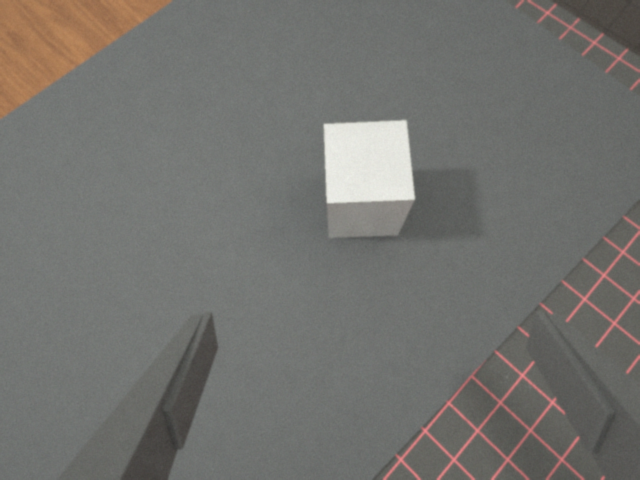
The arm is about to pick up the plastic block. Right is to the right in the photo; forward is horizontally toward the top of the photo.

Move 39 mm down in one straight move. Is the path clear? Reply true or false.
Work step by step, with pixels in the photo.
Path of the gripper's tip: (370, 329) to (362, 338)
Height above the table: 119 mm to 80 mm
Nothing is in the way.
Answer: true

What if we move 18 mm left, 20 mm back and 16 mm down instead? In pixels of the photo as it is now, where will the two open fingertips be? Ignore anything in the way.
(166, 400) and (454, 401)

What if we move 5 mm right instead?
(234, 329) and (549, 329)
